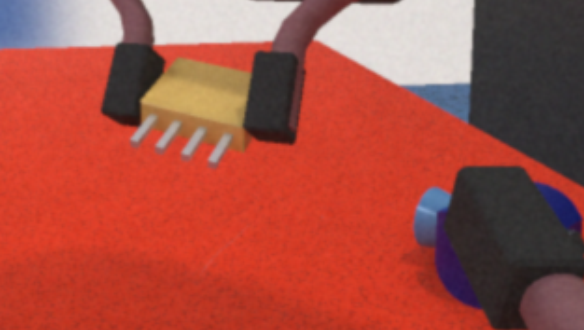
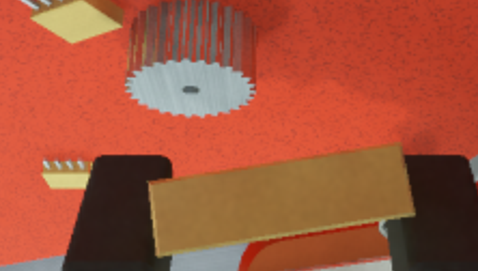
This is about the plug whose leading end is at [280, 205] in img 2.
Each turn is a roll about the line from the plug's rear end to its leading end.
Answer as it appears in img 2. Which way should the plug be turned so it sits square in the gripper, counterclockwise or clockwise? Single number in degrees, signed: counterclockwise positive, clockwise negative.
-9
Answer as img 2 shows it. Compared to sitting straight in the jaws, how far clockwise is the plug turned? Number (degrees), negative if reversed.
-9
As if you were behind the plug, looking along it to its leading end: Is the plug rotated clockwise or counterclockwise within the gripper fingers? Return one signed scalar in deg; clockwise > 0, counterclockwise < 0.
-9
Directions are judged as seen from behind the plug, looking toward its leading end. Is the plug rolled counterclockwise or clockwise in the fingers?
Counterclockwise
